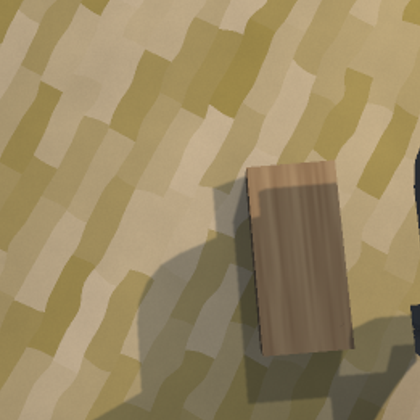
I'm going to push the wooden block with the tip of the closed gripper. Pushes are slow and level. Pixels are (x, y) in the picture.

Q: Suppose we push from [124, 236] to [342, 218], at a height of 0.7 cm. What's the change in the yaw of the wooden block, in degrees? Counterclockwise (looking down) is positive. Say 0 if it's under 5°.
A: -49
